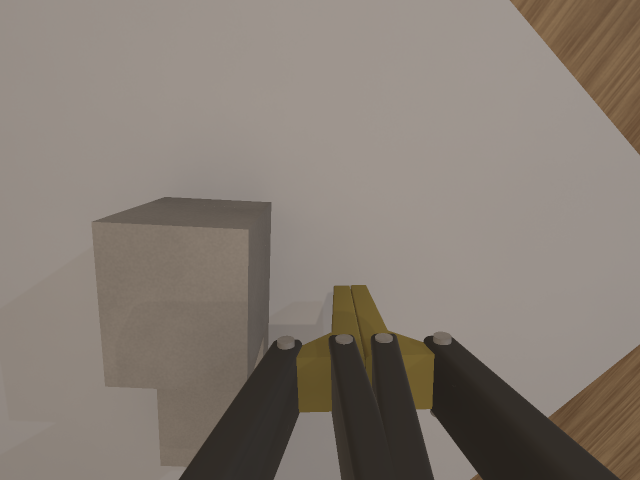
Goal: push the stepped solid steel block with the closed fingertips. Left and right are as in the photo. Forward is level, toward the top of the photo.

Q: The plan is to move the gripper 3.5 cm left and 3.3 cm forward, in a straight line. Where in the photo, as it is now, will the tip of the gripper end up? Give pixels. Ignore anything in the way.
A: (254, 220)

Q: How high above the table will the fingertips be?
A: 1.2 cm

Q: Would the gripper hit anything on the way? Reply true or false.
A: true

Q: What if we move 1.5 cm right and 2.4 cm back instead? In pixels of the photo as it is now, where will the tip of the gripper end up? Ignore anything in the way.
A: (386, 361)
